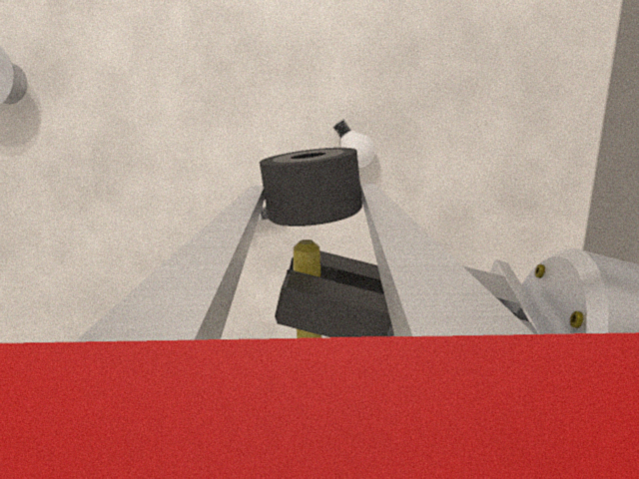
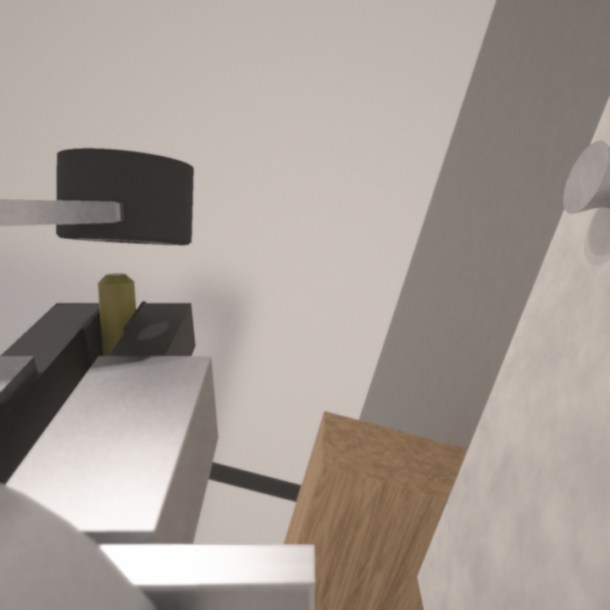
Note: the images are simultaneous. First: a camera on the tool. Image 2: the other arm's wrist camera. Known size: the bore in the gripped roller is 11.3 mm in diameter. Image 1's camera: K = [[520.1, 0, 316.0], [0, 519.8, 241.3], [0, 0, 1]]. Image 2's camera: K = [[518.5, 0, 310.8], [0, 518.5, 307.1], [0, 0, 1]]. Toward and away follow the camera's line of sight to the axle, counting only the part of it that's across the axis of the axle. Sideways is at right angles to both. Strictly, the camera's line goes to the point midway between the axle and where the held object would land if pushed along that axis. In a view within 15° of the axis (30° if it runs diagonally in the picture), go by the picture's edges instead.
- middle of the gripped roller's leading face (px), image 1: [315, 213]
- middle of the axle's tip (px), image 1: [306, 241]
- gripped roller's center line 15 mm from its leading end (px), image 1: [309, 166]
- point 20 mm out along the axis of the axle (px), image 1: [304, 180]
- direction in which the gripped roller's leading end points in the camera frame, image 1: [0.12, 0.95, 0.29]
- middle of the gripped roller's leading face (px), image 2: [126, 241]
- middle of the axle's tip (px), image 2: [115, 274]
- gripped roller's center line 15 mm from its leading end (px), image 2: [127, 177]
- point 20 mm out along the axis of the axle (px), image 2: [109, 191]
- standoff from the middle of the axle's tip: 8.1 mm
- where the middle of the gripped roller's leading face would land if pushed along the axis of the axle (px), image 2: [128, 275]
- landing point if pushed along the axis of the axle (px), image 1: [315, 237]
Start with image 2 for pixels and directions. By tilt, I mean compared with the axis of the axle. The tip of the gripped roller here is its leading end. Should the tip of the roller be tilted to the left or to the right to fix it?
The tip should be tilted to the right.
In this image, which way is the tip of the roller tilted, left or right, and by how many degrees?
Left, 5 degrees
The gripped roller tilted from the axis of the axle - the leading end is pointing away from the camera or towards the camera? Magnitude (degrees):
towards, 5 degrees
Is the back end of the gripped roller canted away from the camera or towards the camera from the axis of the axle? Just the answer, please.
away
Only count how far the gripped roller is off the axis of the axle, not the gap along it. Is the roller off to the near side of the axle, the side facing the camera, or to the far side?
near
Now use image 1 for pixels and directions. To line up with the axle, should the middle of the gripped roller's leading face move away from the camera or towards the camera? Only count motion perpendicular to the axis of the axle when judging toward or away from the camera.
towards
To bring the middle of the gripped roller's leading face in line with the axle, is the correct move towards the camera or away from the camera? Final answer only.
towards
